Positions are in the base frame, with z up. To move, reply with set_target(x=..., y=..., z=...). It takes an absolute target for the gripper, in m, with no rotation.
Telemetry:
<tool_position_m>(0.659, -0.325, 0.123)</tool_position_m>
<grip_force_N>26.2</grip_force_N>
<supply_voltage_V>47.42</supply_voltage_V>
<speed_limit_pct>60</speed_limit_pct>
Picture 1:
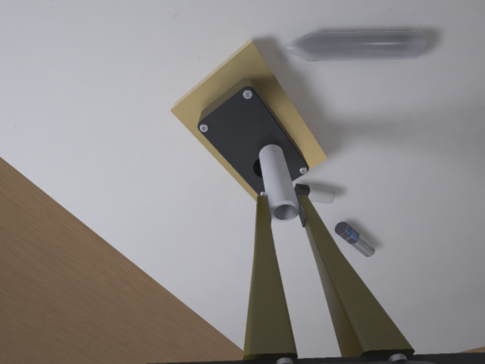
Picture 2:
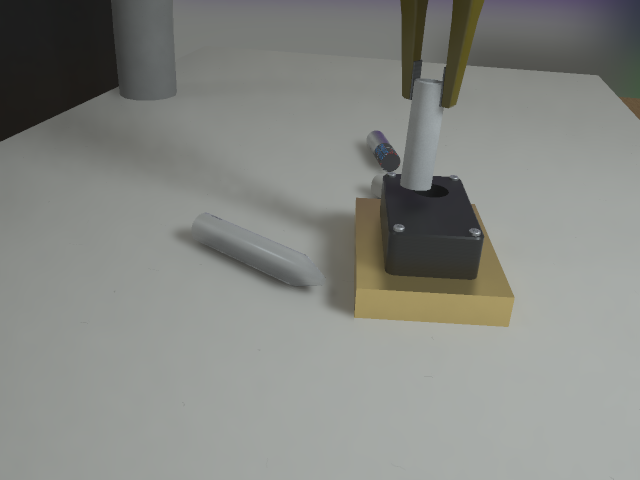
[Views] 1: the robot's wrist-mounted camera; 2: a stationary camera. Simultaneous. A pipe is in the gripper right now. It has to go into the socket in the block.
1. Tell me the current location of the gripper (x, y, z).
(0.659, -0.325, 0.123)
